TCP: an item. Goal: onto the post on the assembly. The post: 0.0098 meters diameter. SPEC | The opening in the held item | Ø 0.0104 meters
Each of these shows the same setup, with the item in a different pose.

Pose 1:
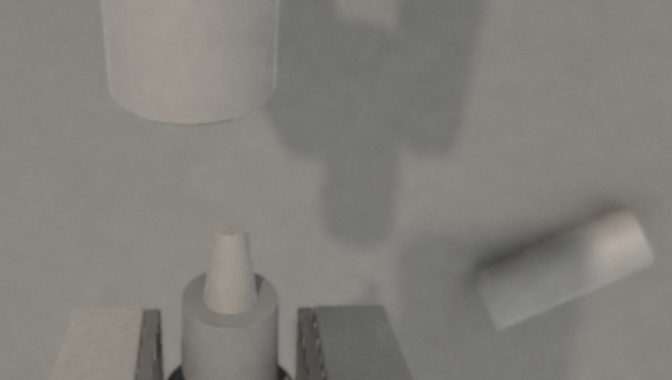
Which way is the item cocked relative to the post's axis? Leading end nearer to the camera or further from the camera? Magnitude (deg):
Further, 2°
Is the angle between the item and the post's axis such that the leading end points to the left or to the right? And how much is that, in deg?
0°
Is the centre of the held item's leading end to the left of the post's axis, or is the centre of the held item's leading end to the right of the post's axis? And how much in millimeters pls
Left, 3 mm
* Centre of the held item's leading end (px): [192, 85]
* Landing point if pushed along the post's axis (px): [195, 200]
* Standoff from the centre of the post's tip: 11 mm

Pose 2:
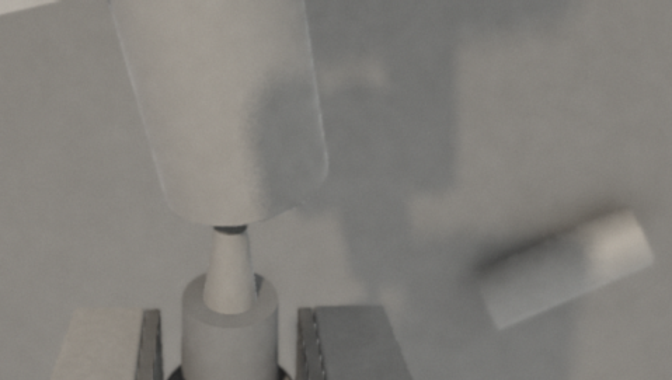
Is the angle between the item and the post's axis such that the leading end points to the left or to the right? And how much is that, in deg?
Right, 12°
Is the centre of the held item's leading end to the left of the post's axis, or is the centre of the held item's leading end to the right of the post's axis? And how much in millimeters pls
Right, 1 mm
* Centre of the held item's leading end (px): [246, 180]
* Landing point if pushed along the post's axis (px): [245, 230]
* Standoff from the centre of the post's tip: 5 mm

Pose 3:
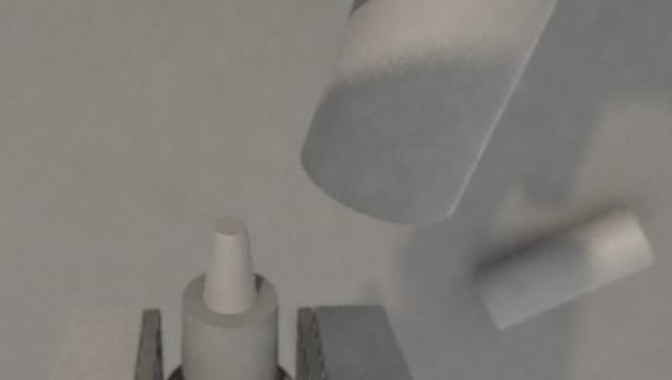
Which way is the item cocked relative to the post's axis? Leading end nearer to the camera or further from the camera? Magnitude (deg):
Nearer, 3°
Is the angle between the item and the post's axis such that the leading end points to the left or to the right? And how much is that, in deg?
Left, 15°
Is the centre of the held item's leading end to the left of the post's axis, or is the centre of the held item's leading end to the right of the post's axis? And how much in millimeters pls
Right, 12 mm
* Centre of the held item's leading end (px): [376, 180]
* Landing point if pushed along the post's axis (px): [371, 222]
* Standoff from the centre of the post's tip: 4 mm

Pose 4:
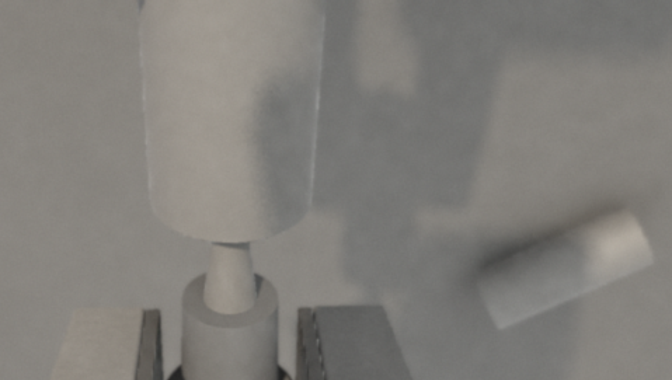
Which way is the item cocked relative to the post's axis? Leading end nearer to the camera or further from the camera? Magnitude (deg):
0°
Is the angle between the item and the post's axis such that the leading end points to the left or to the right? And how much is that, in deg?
0°
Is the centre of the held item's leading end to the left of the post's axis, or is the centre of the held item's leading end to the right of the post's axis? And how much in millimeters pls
0 mm
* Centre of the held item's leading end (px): [230, 199]
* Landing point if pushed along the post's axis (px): [230, 225]
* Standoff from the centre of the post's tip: 3 mm

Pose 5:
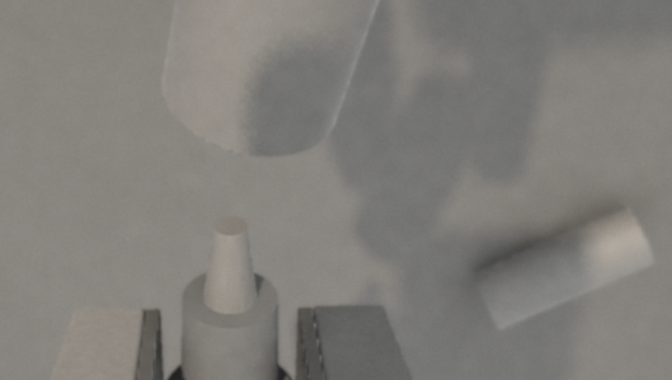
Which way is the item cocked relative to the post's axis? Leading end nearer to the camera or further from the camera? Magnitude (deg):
Further, 11°
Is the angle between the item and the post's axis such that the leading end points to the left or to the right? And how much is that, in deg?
Left, 11°
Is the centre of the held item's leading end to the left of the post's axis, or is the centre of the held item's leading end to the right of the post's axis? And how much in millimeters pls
Right, 1 mm
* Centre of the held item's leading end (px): [249, 99]
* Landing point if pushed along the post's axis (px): [246, 232]
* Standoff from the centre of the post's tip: 12 mm

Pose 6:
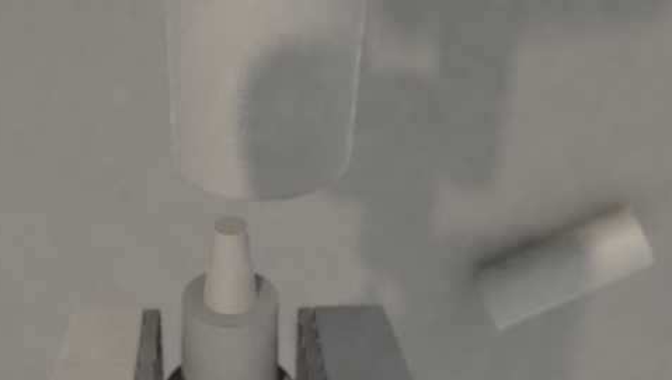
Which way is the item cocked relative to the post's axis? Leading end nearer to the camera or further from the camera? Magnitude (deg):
0°
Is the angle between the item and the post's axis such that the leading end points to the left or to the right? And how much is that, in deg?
0°
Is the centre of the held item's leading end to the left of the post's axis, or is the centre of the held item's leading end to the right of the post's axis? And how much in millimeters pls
Right, 2 mm
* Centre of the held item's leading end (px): [260, 156]
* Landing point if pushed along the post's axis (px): [258, 247]
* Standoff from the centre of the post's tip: 9 mm

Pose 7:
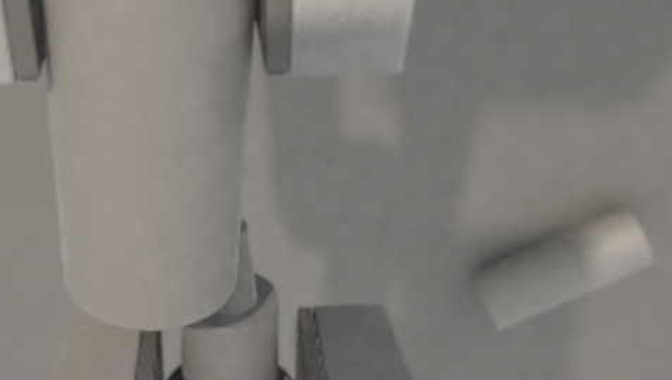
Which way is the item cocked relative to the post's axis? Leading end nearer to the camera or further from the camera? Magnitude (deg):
Further, 2°
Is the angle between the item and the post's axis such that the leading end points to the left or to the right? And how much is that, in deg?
Left, 3°
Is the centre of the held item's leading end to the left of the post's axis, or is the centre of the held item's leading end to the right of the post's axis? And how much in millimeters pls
Left, 7 mm
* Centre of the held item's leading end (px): [151, 275]
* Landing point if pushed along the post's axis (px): [151, 281]
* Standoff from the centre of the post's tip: 1 mm

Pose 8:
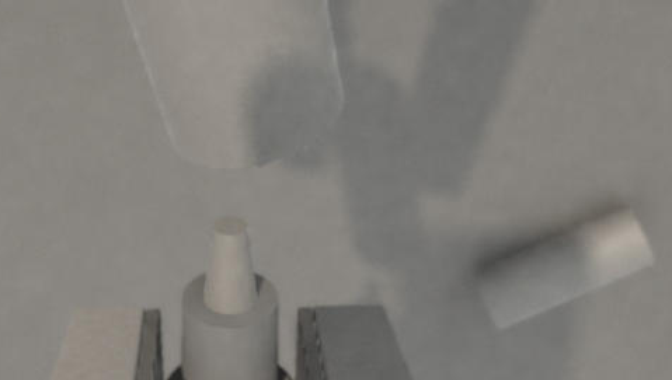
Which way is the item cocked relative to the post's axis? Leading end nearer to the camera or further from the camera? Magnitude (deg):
Further, 6°
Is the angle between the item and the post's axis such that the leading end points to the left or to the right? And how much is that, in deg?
Right, 14°
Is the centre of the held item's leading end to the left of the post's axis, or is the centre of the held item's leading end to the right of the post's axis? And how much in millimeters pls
Right, 2 mm
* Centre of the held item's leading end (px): [256, 116]
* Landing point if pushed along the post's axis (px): [253, 234]
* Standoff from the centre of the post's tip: 11 mm
